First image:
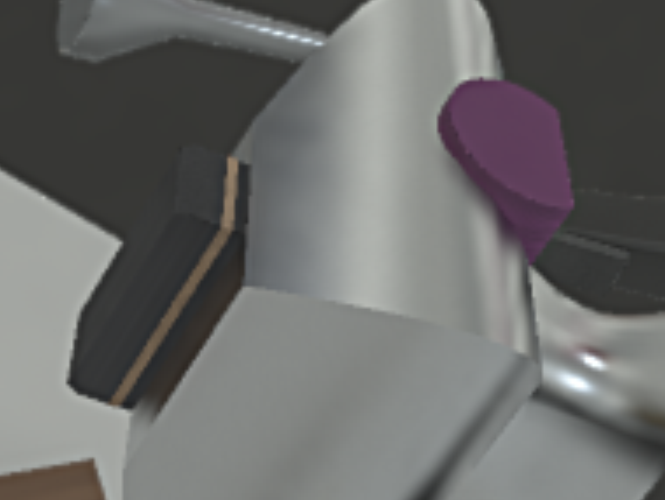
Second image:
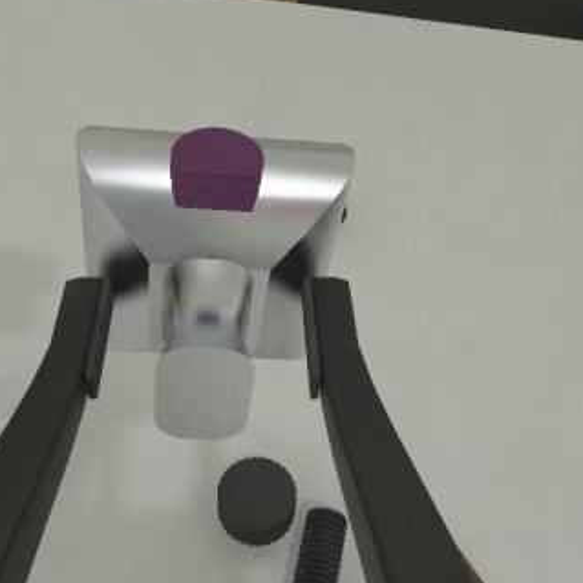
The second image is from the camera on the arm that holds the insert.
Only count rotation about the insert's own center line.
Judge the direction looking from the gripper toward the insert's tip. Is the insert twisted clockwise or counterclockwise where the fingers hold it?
Clockwise

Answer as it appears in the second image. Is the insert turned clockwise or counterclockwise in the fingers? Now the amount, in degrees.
5 degrees clockwise
